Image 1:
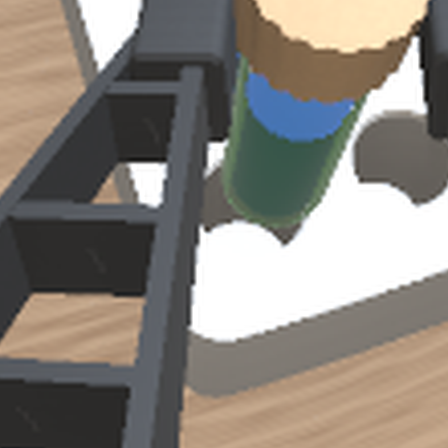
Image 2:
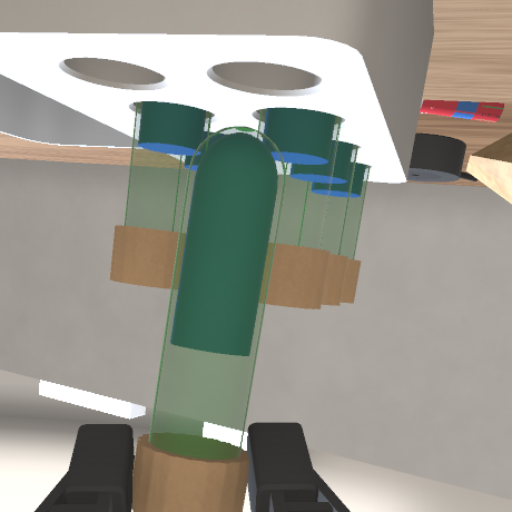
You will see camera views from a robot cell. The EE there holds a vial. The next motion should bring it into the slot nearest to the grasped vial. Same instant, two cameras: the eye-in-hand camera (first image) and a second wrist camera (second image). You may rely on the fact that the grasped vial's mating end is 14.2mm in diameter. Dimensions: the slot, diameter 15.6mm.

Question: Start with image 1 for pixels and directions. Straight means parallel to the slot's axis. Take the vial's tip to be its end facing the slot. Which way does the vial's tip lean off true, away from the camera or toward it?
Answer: Away

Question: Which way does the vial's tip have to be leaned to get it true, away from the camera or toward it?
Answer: Toward

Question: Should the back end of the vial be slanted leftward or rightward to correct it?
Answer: It should be slanted leftward.

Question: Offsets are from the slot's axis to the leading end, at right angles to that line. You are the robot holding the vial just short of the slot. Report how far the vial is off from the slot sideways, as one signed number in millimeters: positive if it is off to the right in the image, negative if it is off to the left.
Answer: +2.3 mm

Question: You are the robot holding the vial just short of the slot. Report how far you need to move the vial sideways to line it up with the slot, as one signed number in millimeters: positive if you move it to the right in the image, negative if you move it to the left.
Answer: -2.3 mm

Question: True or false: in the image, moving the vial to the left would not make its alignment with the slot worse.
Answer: True

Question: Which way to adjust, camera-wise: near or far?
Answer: Far.

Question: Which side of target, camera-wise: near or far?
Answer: Near.
